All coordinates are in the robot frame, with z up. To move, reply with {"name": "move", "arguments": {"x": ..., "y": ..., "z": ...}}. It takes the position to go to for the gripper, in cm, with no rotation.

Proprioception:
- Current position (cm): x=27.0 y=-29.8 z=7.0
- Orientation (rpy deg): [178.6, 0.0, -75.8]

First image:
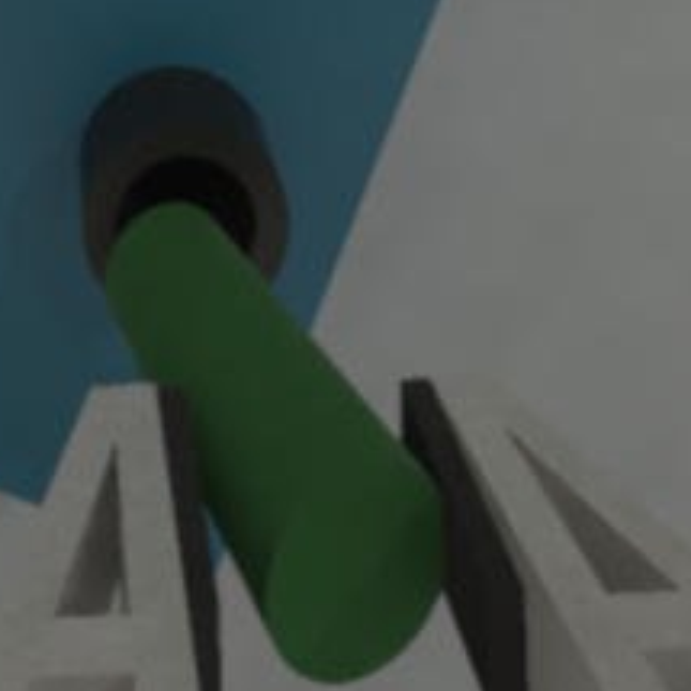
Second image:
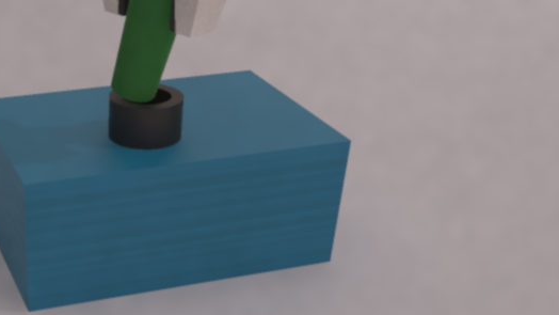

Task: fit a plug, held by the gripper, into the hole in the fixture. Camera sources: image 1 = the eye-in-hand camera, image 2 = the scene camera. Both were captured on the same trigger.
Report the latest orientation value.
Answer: [178.6, 0.0, -75.8]
